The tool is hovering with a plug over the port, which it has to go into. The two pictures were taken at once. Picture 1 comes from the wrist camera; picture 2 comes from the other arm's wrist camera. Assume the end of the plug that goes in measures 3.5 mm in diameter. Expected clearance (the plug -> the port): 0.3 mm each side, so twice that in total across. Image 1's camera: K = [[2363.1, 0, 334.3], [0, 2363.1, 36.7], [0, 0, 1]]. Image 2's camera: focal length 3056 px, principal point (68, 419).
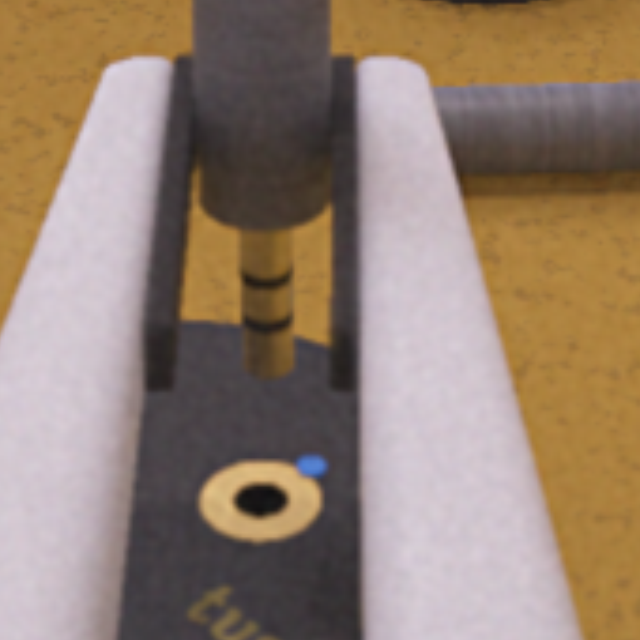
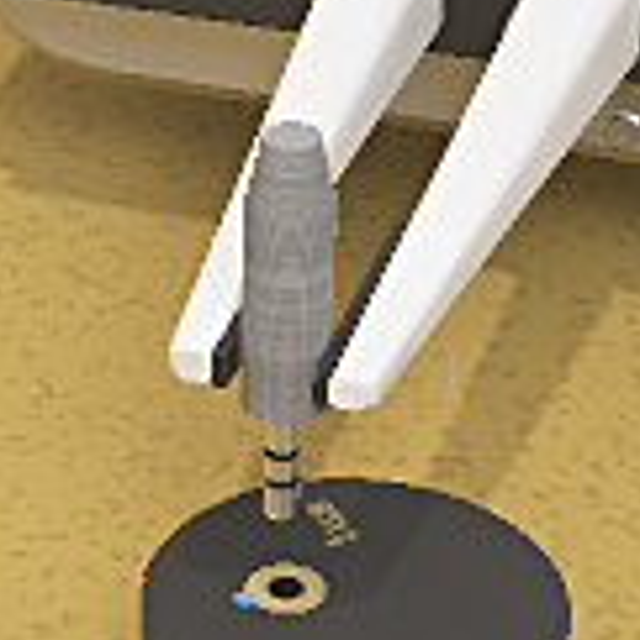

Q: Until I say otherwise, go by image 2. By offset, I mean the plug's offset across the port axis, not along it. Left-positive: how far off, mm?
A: 0.9 mm
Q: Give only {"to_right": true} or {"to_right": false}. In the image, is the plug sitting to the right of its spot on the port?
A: {"to_right": false}
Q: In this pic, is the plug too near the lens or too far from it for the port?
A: Too near
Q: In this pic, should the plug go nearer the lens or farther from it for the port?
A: Farther
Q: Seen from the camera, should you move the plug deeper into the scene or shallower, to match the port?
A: Deeper
